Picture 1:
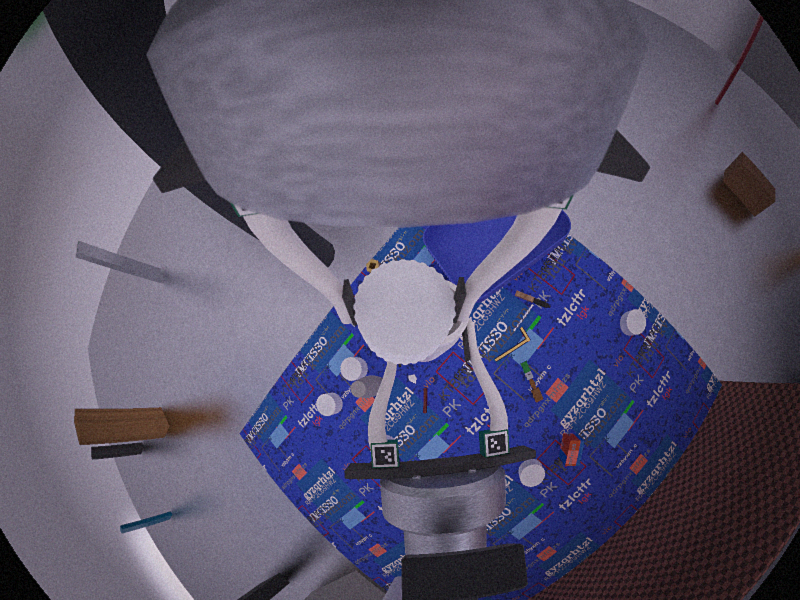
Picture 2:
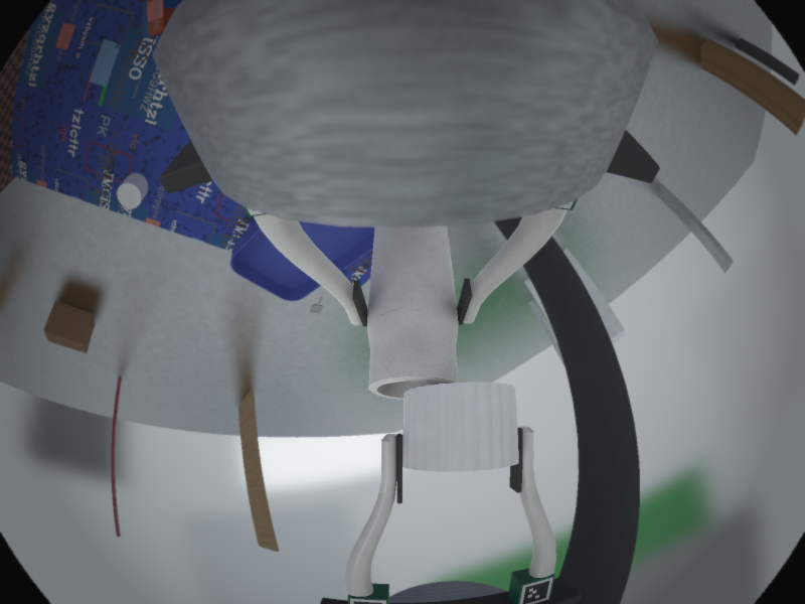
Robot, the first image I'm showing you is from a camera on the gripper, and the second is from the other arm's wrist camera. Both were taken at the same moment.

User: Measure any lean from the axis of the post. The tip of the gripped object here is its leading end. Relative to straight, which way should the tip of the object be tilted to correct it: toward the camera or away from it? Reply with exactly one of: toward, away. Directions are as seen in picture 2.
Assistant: away
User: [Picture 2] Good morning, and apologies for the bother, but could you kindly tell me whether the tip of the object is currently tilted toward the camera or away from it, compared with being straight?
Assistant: Toward
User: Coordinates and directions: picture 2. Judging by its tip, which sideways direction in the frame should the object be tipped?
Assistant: Left
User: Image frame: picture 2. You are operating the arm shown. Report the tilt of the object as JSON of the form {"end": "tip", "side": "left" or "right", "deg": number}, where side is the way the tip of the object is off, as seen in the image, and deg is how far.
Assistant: {"end": "tip", "side": "right", "deg": 2}
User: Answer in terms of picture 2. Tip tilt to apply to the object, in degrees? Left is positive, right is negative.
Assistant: +2°
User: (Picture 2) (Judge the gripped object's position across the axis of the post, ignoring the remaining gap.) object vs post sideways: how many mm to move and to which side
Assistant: 19.3 mm, left
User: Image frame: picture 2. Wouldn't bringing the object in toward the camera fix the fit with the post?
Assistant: No
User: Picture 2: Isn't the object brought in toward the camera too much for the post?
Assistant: Yes
